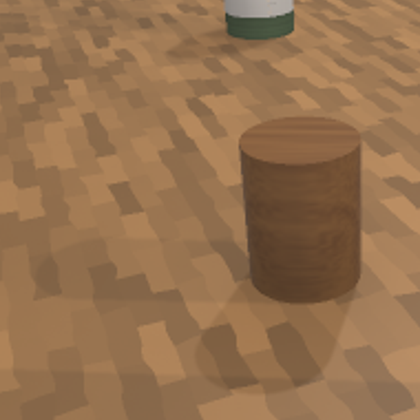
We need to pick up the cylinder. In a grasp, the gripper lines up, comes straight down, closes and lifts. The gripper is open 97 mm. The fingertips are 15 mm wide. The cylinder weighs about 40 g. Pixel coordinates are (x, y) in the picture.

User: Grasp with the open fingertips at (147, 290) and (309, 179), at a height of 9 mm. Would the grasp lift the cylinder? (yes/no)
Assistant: no
